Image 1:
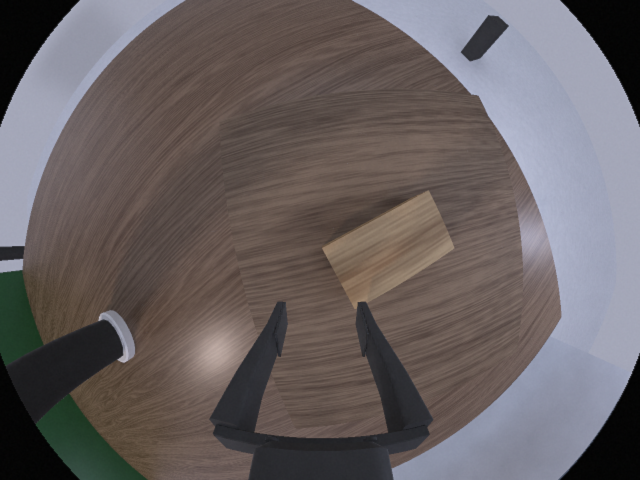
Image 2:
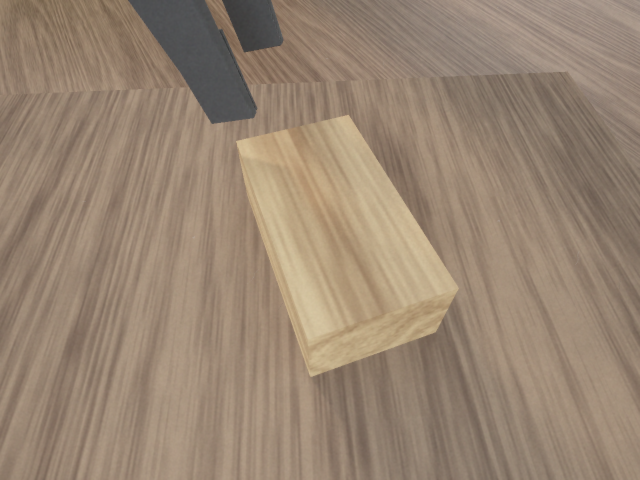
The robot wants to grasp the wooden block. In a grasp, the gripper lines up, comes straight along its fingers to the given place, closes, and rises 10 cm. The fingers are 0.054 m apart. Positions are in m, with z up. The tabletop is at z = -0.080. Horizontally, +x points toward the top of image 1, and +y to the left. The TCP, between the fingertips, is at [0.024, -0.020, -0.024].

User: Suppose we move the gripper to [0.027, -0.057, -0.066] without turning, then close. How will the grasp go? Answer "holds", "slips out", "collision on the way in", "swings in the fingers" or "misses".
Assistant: slips out
